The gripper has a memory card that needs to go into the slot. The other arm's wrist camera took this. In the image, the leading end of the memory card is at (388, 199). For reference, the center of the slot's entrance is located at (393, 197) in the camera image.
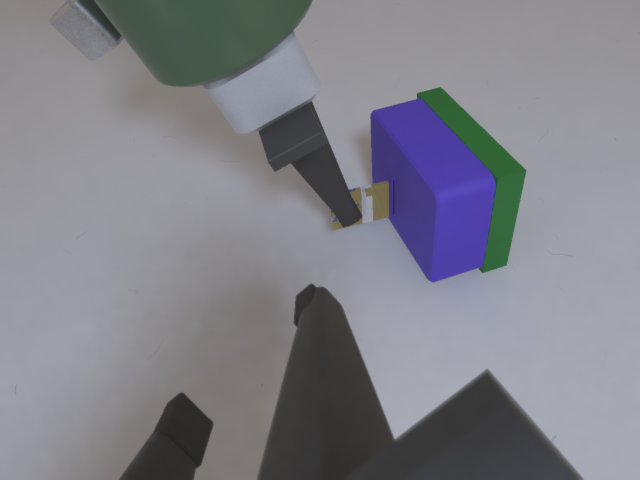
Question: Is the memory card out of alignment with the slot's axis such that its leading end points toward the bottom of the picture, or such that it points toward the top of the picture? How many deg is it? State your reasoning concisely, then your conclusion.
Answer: Leading end at (388, 199)
30 mm back along its center line: (334, 212)
If it were straight, that would be at (335, 214)
The difference has a component of 2.7 px toward the top of the picture
At about 1.9 px/mm, that's 2.7 / 1.9 = 1.4 mm
Its rear end leans asin(1.4 / 30) = 3° that way, so its leading end points toward the bottom of the picture
Answer: 3 degrees down

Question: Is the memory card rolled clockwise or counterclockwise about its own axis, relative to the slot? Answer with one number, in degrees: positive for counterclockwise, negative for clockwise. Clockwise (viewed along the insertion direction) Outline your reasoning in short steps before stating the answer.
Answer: Across its leading end, its midline runs from (388, 181) to (388, 215)
Matched to the slot, that would run from (388, 181) to (388, 215)
So it's rolled about 0°
Answer: 0

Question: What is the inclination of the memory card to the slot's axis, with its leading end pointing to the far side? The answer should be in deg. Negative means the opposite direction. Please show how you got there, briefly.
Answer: If it were straight, the memory card would be seen about 73° from end-on
It's seen about 76° from end-on
Its rear end leans 76 - 73 = 3° to the far side, so its leading end points to the near side
Answer: -3
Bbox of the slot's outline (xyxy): [392, 178, 393, 216]
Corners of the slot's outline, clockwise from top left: (392, 178), (393, 181), (393, 216), (392, 213)
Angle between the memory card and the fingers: 70 degrees
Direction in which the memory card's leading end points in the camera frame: [0.97, -0.23, 0.11]
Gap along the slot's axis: 2.7 mm
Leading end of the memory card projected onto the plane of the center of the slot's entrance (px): (393, 197)
